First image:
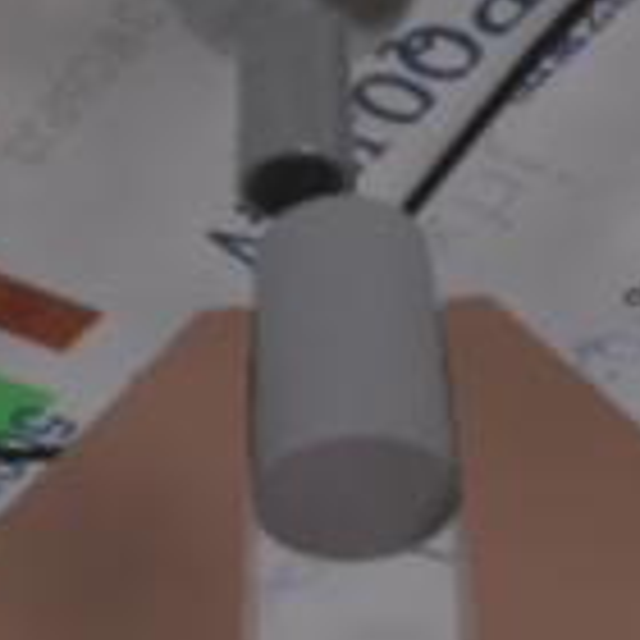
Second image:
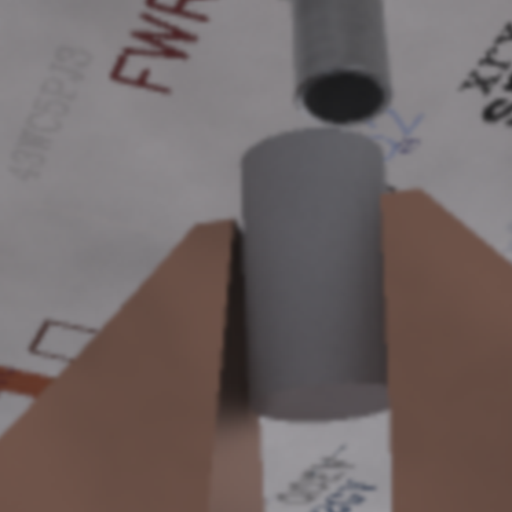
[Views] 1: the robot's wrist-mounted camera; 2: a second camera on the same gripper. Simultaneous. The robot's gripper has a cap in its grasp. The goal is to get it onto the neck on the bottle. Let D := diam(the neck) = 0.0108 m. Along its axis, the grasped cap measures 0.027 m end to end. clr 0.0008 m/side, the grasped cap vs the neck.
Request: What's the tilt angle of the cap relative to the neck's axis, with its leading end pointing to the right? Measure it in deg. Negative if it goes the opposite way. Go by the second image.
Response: -1
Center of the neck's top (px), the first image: (296, 188)

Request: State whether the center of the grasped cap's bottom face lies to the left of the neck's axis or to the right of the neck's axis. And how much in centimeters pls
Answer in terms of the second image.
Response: Left, 0.4 cm
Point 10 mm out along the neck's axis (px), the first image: (298, 278)

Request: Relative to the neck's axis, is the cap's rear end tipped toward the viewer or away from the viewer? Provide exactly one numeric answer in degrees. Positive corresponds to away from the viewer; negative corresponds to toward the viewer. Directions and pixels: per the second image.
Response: +11

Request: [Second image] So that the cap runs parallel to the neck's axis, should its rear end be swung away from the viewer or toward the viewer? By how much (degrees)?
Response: Toward, 11°
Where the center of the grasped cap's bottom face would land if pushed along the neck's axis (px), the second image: (309, 102)
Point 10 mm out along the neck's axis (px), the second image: (348, 172)
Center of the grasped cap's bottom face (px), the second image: (312, 158)
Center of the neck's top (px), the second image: (343, 99)
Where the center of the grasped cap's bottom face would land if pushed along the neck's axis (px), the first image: (339, 190)
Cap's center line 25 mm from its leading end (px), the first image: (355, 480)
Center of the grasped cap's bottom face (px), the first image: (341, 258)

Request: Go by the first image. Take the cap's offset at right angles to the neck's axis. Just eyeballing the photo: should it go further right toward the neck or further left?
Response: It should go further left.
